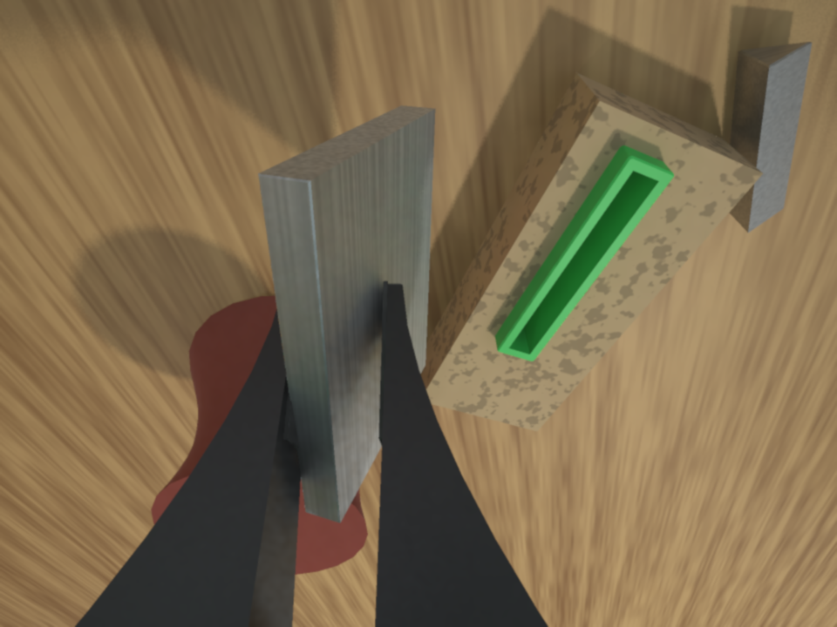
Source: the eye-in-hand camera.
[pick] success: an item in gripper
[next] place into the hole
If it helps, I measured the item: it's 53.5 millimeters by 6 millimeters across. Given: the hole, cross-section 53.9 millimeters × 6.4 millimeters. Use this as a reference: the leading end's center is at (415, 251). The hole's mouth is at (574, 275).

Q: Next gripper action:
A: Swing the item's rear end 15.4° to the right and 13.6° away from the viewer, pivoting on its leading end. Turn it 21.4° clockwise, as seen from its rear end. Shift the item 31.7 mm to the right and 25.4 mm away from the viewer. Then slide it straight in.
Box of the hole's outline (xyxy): [508, 170, 659, 354]
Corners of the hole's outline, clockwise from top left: (633, 170), (659, 181), (529, 354), (508, 348)
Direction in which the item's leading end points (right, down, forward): [0.32, -0.49, 0.81]
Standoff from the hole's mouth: 14.0 mm
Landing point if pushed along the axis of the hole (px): (415, 216)
